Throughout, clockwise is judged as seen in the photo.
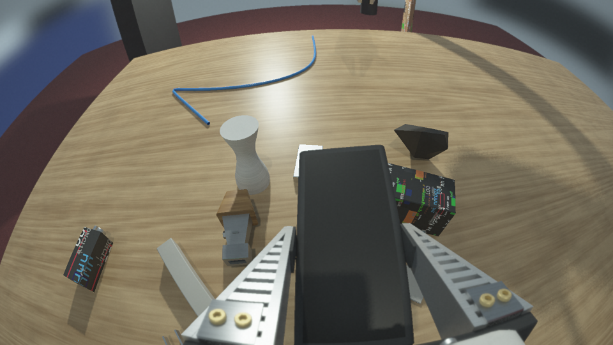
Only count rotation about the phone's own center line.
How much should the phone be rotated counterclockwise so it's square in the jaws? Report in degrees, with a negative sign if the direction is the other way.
-7
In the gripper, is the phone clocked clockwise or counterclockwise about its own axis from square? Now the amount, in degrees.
7 degrees counterclockwise
